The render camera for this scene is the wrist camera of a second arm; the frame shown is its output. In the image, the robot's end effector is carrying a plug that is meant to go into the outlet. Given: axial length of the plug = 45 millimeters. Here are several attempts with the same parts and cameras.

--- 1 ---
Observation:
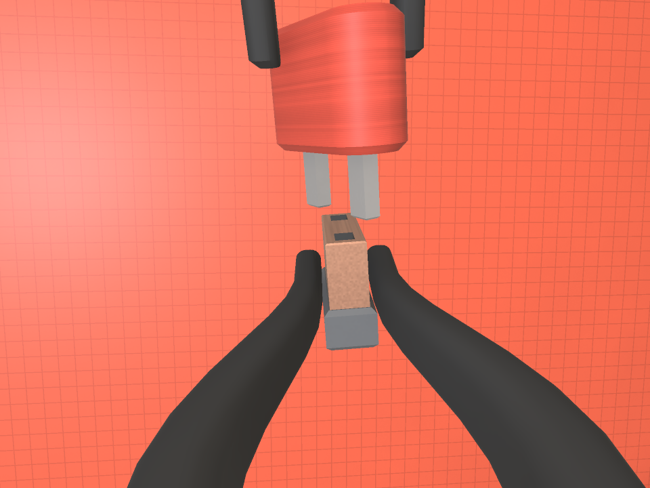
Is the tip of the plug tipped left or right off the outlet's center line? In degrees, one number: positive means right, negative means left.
0
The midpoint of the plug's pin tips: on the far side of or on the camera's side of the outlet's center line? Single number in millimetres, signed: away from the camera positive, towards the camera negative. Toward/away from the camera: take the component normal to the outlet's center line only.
-5
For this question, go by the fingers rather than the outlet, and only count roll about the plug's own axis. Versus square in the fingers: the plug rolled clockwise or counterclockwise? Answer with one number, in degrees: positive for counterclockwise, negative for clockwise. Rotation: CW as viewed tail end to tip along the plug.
29
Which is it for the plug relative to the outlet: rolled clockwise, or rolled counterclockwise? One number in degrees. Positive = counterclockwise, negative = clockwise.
28
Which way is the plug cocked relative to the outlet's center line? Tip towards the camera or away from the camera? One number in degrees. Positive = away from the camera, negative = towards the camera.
0
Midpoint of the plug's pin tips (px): (340,211)
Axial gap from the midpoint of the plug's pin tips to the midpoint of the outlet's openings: 5 mm

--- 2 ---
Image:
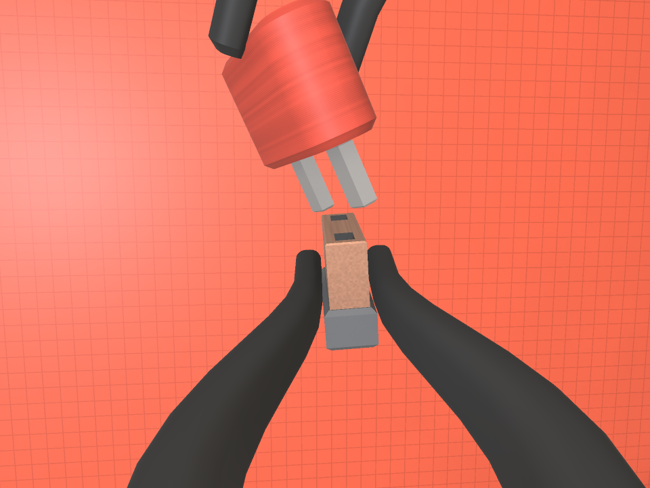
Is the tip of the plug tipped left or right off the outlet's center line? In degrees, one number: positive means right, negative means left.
20
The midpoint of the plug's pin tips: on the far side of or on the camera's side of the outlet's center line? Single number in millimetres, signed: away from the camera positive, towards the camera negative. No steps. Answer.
-4
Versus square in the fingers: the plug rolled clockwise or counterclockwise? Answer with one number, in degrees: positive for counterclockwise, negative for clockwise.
-6
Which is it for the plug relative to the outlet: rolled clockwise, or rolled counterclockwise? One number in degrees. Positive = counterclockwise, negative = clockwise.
27
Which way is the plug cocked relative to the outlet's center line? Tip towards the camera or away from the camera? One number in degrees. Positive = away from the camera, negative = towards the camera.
-2
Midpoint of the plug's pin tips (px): (342,207)
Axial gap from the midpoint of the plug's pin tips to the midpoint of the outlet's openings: 6 mm

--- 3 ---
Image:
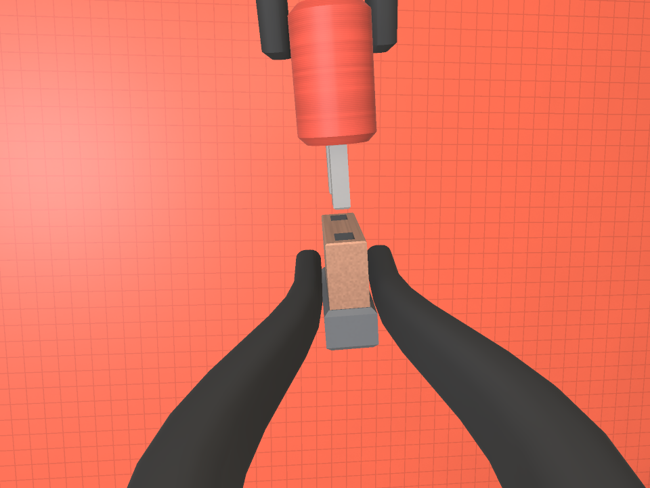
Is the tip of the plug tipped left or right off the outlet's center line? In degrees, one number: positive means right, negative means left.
0
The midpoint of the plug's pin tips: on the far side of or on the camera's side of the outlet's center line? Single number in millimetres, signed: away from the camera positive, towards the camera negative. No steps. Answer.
0
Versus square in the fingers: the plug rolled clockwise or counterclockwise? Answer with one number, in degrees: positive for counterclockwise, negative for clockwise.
0
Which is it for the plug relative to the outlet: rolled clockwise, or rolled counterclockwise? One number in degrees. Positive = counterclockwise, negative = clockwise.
0
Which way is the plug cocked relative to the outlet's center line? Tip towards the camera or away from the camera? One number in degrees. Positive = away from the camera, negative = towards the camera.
0
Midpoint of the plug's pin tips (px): (338,199)
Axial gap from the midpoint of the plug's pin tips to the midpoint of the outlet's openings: 7 mm

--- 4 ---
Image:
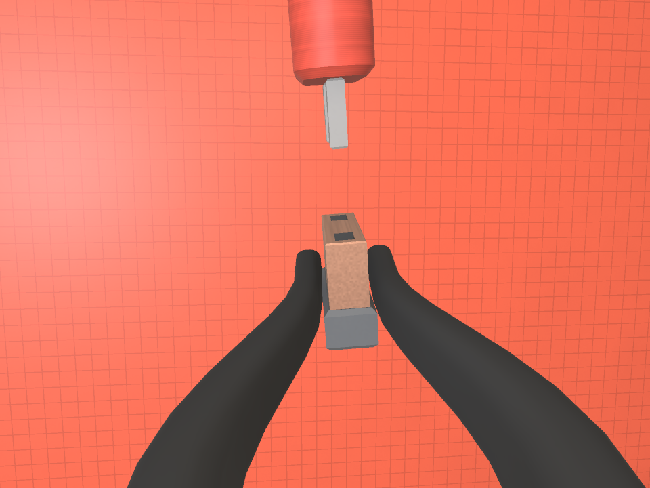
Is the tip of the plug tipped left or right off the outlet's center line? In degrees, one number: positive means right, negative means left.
0
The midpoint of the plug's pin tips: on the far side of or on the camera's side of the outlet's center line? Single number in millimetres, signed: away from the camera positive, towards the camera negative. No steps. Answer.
0
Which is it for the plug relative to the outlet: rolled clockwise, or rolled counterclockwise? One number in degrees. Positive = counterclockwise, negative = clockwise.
0
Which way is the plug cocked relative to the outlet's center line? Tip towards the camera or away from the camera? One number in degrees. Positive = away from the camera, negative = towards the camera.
0
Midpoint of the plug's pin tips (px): (336,144)
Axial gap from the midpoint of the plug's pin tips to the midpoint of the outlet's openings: 21 mm
